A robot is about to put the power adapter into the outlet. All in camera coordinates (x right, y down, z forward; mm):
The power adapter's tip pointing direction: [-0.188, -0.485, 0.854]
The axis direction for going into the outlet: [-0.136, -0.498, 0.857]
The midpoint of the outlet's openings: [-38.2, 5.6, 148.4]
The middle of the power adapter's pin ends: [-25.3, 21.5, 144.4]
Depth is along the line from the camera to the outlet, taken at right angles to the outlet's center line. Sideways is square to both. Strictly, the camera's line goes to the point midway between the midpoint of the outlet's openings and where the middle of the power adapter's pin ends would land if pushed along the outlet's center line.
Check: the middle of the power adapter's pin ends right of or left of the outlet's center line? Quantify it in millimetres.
Right, 13.1 mm

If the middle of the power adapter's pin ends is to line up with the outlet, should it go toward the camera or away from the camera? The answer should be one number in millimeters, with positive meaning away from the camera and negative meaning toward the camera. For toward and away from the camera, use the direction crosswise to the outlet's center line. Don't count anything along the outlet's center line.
-9.6

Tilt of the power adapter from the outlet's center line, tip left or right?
Left

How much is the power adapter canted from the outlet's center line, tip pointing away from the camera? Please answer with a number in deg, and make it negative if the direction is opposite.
1
